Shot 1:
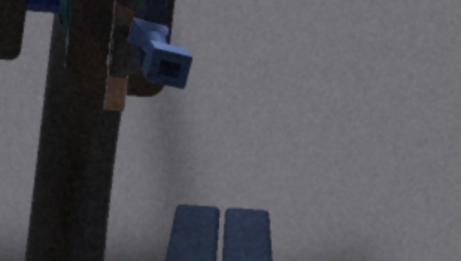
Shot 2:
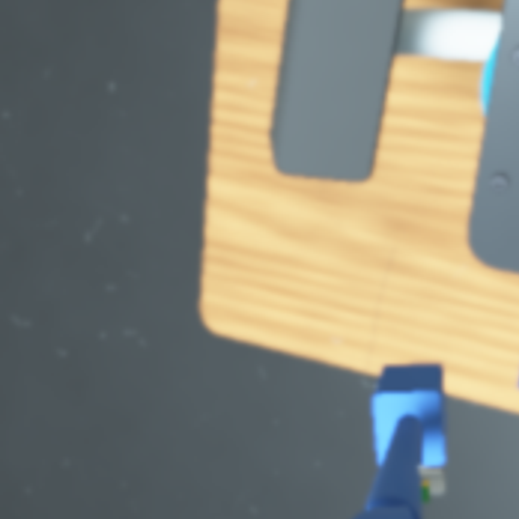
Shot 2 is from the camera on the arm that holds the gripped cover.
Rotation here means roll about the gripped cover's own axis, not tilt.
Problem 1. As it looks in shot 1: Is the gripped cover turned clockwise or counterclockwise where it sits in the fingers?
clockwise
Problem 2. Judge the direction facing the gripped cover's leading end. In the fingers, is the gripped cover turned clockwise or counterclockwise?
clockwise
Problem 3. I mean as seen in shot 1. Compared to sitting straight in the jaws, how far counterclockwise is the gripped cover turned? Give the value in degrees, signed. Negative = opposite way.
-8
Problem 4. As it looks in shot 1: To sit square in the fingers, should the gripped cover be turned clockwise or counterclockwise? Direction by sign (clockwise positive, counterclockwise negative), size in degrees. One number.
-8
